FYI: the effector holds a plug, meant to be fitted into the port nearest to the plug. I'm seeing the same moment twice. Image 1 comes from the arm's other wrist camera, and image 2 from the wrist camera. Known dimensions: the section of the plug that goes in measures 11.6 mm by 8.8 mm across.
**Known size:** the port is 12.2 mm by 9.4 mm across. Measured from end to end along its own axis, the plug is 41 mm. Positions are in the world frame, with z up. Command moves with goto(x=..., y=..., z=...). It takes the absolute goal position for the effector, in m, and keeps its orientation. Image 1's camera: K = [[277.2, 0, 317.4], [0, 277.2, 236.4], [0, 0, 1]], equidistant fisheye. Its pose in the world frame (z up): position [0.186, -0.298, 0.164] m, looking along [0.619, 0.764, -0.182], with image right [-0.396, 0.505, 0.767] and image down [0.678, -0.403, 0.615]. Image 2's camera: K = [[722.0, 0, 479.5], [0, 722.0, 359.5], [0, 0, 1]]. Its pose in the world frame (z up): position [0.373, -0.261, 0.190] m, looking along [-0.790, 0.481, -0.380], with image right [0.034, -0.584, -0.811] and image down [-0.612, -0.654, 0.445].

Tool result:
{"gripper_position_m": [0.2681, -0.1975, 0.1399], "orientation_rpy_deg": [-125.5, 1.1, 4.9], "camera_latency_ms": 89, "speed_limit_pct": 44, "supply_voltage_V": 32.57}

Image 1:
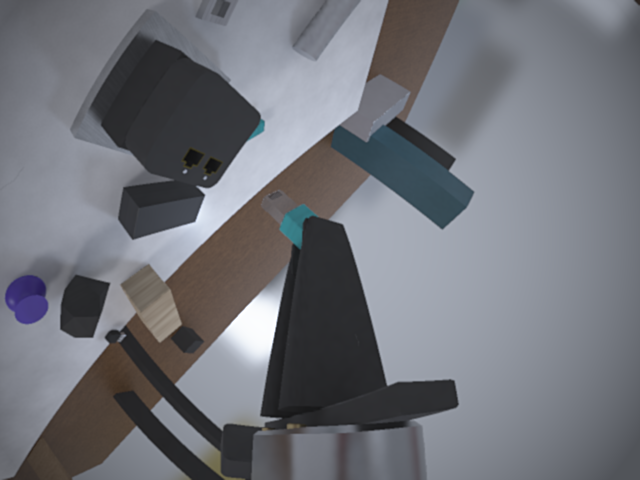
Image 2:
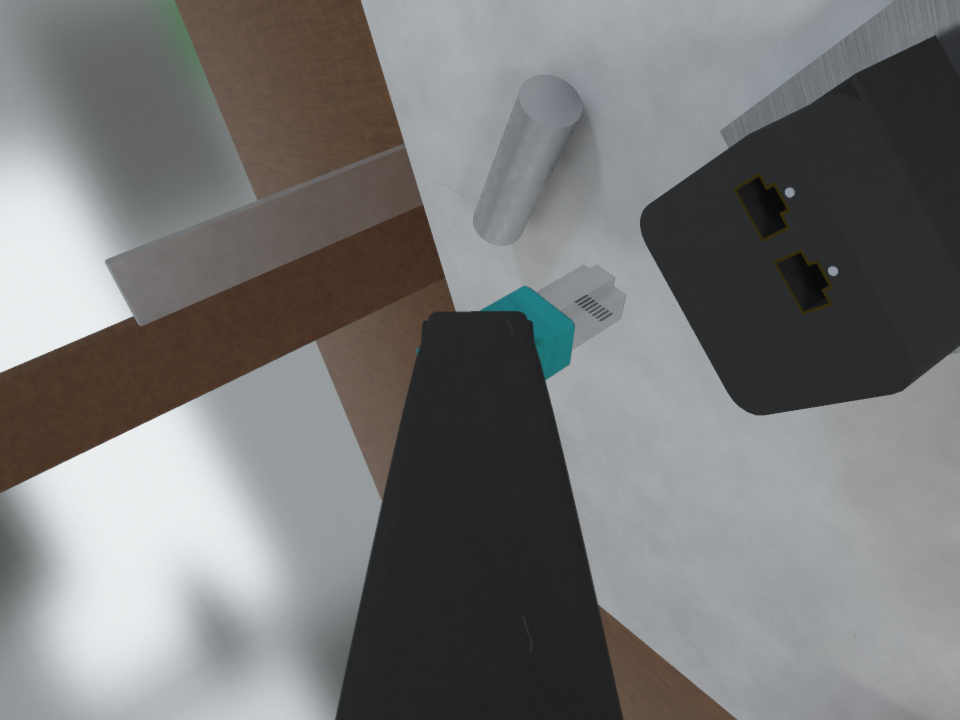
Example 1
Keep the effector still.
goto(x=0.2681, y=-0.1975, z=0.1399)
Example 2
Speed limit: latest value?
44%
